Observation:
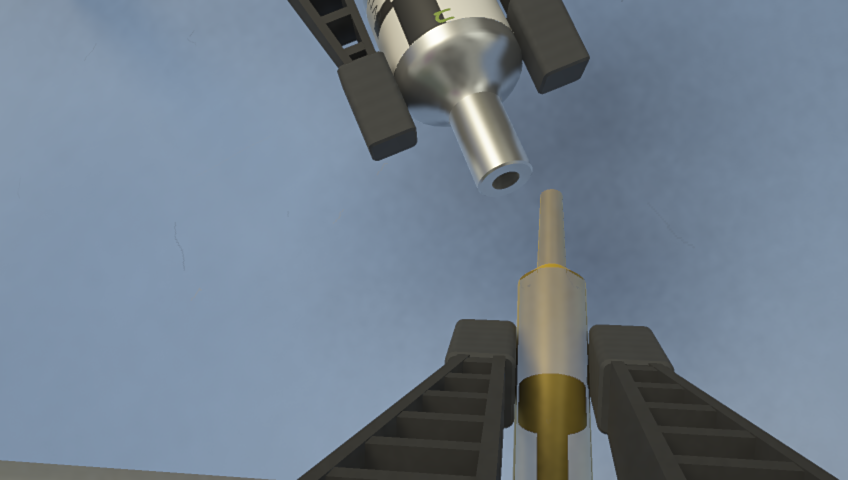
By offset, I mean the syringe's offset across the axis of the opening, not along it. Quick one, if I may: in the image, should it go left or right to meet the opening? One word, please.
left
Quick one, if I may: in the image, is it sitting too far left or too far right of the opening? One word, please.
right
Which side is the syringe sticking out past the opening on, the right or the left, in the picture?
right
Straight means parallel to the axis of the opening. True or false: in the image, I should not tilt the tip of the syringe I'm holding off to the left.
False
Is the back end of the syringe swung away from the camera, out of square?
No
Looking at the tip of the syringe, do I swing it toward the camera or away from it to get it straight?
Toward
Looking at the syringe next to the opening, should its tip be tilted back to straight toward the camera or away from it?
Its tip should be tilted back toward the camera.
